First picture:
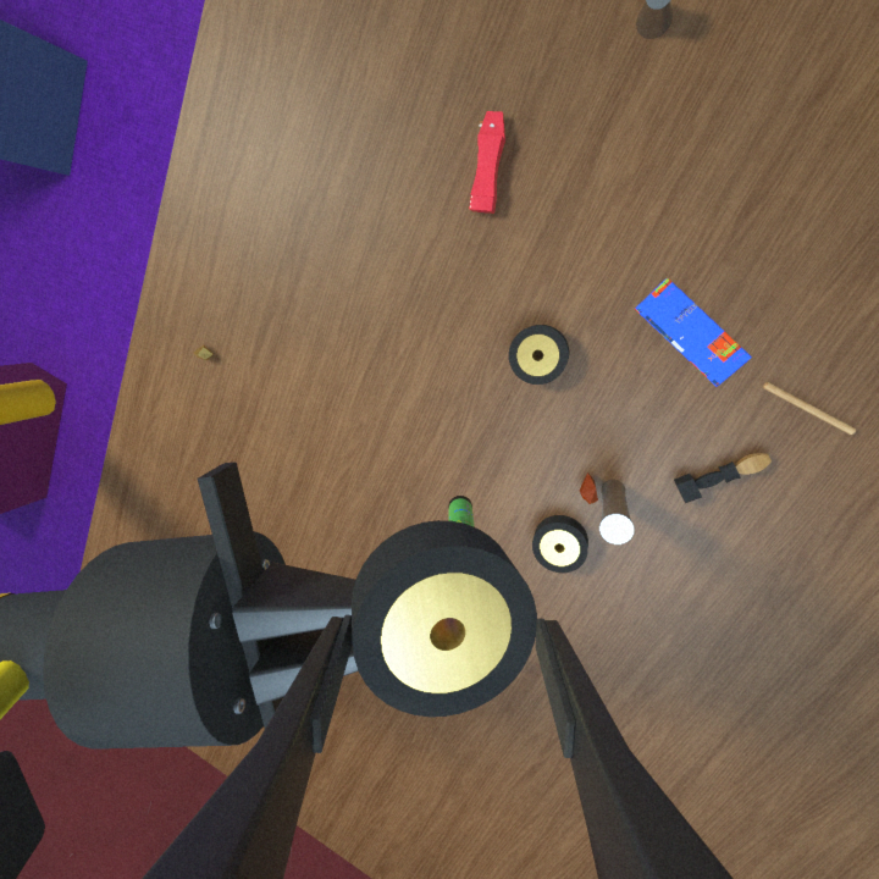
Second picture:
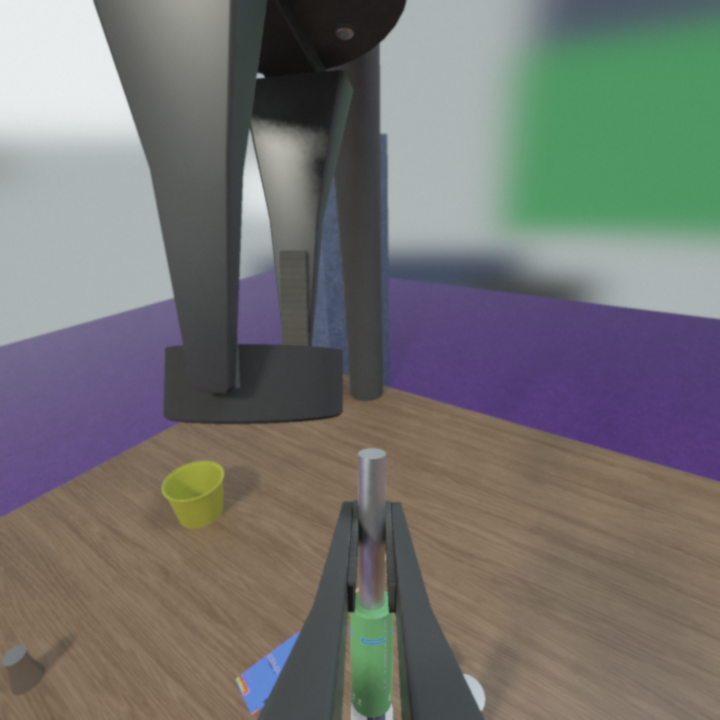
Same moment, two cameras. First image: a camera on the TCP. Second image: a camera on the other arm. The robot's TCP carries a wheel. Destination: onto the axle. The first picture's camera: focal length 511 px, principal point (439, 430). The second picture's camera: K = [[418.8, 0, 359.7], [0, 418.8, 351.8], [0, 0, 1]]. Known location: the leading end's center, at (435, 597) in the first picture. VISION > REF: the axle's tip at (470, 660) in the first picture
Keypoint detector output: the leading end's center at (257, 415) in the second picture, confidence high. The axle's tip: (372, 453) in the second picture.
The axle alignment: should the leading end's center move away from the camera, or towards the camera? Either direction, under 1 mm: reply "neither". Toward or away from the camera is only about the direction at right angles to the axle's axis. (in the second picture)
Away

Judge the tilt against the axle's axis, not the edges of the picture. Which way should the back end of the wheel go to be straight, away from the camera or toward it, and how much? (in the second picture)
Toward the camera, 11 degrees.

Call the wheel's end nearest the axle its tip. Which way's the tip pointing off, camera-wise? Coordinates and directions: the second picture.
Toward the camera.

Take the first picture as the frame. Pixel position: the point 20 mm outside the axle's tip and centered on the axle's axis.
(473, 708)

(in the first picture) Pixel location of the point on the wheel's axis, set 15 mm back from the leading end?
(446, 628)

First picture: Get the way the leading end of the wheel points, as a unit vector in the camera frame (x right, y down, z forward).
[-0.18, -0.19, 0.96]

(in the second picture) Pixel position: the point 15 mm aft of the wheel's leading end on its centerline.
(258, 359)

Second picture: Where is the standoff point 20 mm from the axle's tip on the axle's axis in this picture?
(372, 384)

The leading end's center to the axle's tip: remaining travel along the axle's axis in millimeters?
12.8 mm

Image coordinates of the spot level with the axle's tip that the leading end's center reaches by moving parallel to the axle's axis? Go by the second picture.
(259, 461)

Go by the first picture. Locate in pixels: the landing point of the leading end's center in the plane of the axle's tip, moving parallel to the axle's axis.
(436, 574)
